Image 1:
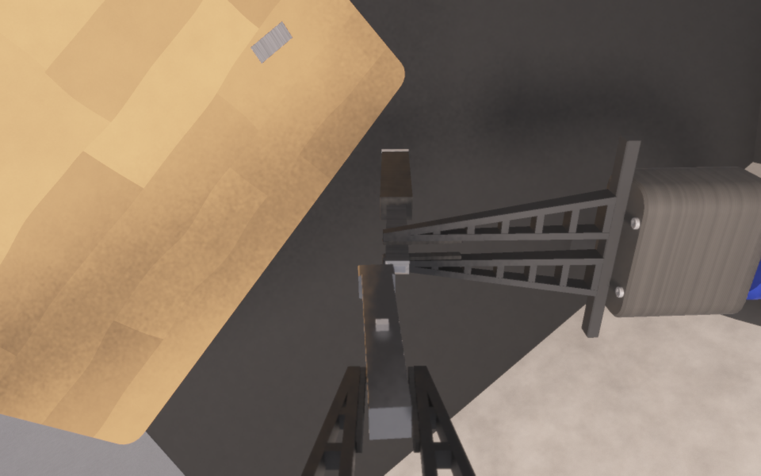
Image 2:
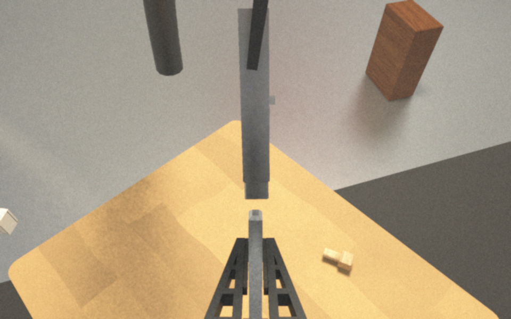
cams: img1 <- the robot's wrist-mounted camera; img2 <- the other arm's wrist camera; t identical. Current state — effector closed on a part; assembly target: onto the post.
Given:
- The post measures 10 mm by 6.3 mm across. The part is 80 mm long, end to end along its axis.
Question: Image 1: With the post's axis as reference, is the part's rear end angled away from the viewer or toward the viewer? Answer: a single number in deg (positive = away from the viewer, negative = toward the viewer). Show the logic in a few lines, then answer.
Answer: If it were straight, the part would be seen about 31° from end-on
It's seen about 32° from end-on
Its rear end leans 32 - 31 = 1° away from the viewer, so its leading end points toward the viewer
Answer: 1
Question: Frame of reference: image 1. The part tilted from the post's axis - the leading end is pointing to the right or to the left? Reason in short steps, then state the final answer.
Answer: Leading end at (375, 275)
50 mm back along its center line: (383, 354)
If it were straight, that would be at (372, 352)
The difference has a component of 11.4 px to the right
At about 3.03 px/mm, that's 11.4 / 3.03 = 3.8 mm
Its rear end leans asin(3.8 / 50) = 4° that way, so its leading end points to the left
Answer: Left
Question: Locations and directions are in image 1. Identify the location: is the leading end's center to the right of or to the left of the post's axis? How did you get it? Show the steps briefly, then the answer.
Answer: Leading end at (375, 275), post at (397, 269)
Gap along the axis ≈ 6.0 mm
Pushed straight on, it lands at (376, 268)
Its miss has a component of 21.0 px to the left
Scale that way ≈ 2.38 px/mm
Offset = 21.0 / 2.38 = 8.8 mm
Answer: Left
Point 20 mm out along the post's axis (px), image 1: (397, 295)
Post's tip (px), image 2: (255, 212)
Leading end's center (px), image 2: (256, 192)
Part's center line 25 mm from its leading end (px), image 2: (255, 141)
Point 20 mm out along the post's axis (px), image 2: (255, 170)
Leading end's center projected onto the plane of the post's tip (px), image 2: (256, 204)
